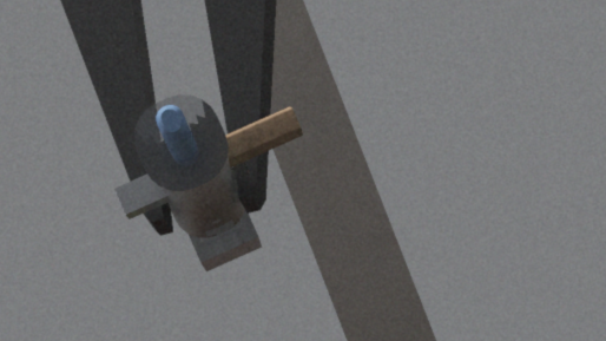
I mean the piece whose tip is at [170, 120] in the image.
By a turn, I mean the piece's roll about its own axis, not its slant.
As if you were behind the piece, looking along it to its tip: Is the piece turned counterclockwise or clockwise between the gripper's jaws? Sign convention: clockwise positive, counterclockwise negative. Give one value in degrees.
11
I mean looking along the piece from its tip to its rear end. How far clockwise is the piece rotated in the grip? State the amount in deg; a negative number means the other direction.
-11
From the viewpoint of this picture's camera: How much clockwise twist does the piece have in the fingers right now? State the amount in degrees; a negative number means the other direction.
-11
